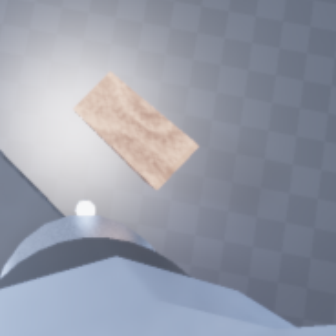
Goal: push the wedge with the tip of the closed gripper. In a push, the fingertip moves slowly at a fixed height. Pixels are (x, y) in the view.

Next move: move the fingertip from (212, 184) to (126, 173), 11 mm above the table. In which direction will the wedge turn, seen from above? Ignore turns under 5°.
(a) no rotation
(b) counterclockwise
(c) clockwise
c
